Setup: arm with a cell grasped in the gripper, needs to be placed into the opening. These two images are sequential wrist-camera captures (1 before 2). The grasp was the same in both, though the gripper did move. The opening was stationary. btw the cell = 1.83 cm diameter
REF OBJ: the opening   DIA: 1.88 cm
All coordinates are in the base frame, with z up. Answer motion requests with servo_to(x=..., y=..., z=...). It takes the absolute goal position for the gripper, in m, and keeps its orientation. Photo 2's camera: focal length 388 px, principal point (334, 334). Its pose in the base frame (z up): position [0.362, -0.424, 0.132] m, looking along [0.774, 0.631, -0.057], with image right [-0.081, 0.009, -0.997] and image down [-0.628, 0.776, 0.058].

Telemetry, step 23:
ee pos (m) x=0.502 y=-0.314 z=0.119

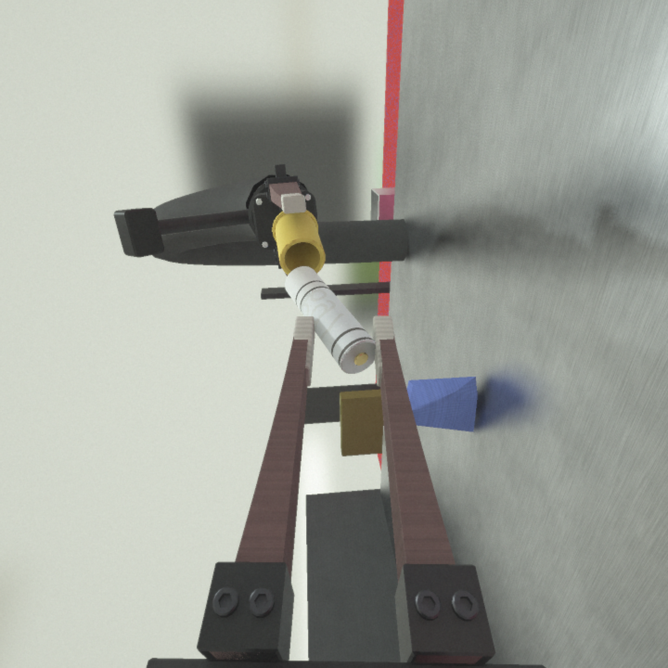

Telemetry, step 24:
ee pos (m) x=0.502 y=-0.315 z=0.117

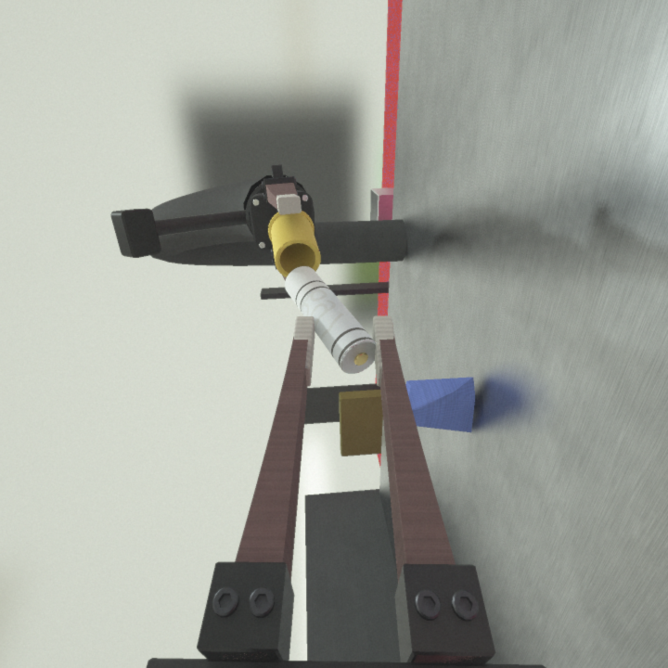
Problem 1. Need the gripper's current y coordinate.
-0.315
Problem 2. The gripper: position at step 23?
x=0.502 y=-0.314 z=0.119
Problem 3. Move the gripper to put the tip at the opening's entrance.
servo_to(x=0.506, y=-0.325, z=0.118)
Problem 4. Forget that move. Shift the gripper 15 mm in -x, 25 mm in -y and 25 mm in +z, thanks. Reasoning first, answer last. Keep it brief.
Now at x=0.502 y=-0.315 z=0.117
Move by x=-0.015 y=-0.025 z=0.025
x: 0.502 - 0.015 = 0.487
y: -0.315 - 0.025 = -0.340
z: 0.117 + 0.025 = 0.142
Answer: servo_to(x=0.487, y=-0.340, z=0.142)
